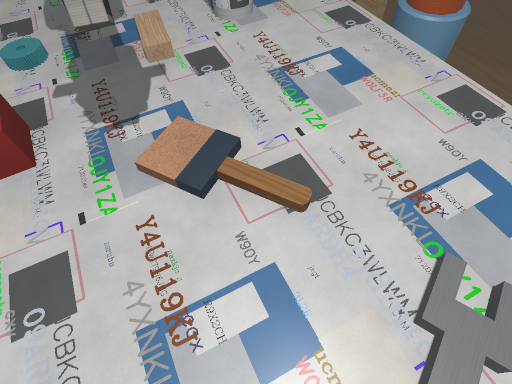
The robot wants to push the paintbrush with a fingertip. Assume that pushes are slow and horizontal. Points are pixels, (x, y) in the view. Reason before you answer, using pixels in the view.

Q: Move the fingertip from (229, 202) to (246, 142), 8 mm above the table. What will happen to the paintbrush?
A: Center of mass: (211, 162)
Looking along the push, its line passes 26 mm right of the center of mass.
Pushing on the right turns it counterclockwise.
Answer: It slides, and turns counterclockwise by about 50° (seen from above).
